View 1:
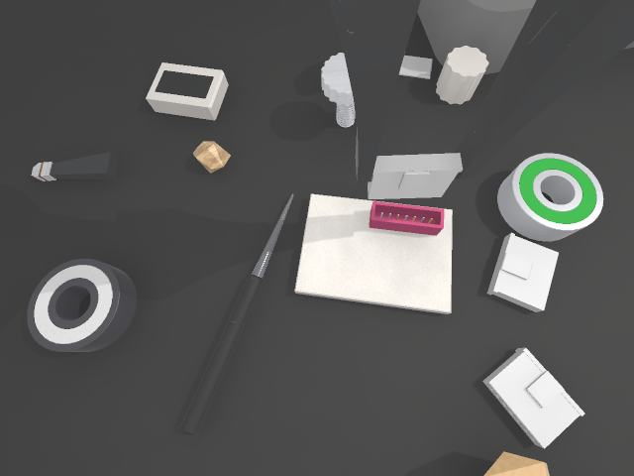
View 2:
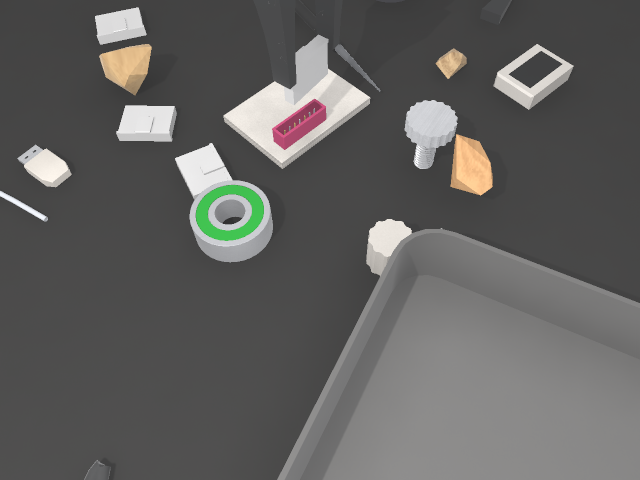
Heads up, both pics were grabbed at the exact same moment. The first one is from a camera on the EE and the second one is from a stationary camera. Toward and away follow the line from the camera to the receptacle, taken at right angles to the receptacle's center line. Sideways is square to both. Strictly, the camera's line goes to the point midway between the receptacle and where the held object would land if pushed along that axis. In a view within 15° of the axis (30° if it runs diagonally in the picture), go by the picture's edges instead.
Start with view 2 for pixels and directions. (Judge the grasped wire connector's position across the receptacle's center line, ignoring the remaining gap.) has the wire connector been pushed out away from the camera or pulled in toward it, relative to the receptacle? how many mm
pushed out away from the camera, 3.3 mm
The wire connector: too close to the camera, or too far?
Too far
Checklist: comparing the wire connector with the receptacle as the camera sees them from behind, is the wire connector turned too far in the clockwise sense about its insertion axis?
No
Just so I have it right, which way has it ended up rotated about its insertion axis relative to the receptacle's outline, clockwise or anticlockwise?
Anticlockwise
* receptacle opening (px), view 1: [407, 214]
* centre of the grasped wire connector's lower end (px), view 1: [403, 192]
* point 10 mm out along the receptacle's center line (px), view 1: [412, 206]
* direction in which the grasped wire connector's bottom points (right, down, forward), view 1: [0.05, 0.32, 0.95]
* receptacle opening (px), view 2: [299, 117]
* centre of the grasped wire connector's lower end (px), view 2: [306, 87]
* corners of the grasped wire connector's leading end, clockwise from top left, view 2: [285, 100], [318, 69], [327, 74], [294, 105]
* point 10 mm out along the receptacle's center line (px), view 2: [298, 105]
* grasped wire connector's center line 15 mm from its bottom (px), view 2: [305, 67]
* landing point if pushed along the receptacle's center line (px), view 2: [308, 113]
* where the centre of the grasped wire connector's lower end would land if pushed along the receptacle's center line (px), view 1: [395, 211]
